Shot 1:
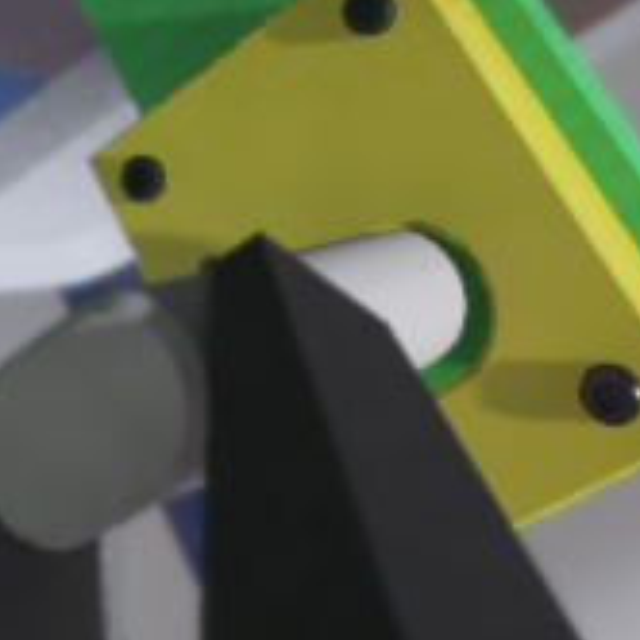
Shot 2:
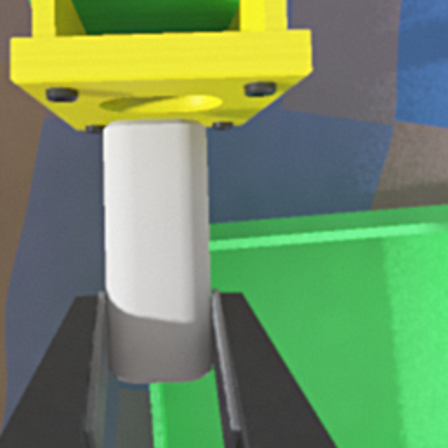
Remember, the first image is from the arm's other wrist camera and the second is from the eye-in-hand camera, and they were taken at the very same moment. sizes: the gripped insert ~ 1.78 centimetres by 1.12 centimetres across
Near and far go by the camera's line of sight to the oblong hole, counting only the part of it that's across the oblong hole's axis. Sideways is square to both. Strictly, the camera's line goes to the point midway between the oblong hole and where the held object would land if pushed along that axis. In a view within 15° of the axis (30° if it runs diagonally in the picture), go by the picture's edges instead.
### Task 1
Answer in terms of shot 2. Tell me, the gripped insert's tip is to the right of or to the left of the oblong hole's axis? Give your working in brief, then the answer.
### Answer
Tip at (154, 123), oblong hole at (160, 104)
Gap along the axis ≈ 3.1 mm
Pushed straight in, it lands at (154, 106)
Its miss has a component of 6.0 px left
Scale that way ≈ 5.75 px/mm
Offset = 6.0 / 5.75 = 1.0 mm
Final answer: left
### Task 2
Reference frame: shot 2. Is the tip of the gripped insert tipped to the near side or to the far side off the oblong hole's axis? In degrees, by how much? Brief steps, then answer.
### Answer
Tip at (154, 123)
30 mm back along its center line: (159, 298)
If it were straight, that would be at (159, 297)
The difference has a component of 0.5 px to the near side
At about 1.39 px/mm, that's 0.5 / 1.39 = 0.4 mm
Its tail end leans asin(0.4 / 30) = 1° that way, so its tip points to the far side
Final answer: 1 deg to the far side
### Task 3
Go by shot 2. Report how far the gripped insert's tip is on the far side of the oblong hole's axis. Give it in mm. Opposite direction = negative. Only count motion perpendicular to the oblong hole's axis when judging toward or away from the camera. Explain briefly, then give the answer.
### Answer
Shot 2: tip at (154, 123), oblong hole at (160, 104)
Shot 1: tip at (371, 315), oblong hole at (382, 326)
Let g be the gap along the axis, d the offset away from shot 2's camera, and s the offset to the right in shot 2
s ≈ -1.0 mm
In shot 2 it looks 3.2 mm out along the axis: 0.98 g + 0.19 d = 3.2
In shot 1 it looks -1.1 mm across the axis (down is positive): -0.98 d + 0.18 s = -1.1
Solving: g = 3.1 mm, d = 0.9 mm
Final answer: 0.9
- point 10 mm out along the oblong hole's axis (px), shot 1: (333, 344)
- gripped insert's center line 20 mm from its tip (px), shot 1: (260, 356)
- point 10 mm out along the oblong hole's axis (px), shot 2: (161, 162)
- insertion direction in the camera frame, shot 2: [-0.03, -1.00, 0.03]
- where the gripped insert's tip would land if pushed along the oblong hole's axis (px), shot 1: (386, 310)
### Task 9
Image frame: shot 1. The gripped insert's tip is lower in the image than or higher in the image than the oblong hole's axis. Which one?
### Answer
higher
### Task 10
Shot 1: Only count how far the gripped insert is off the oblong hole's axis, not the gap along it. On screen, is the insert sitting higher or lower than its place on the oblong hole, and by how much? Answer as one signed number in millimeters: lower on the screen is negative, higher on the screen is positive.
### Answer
+1.1 mm
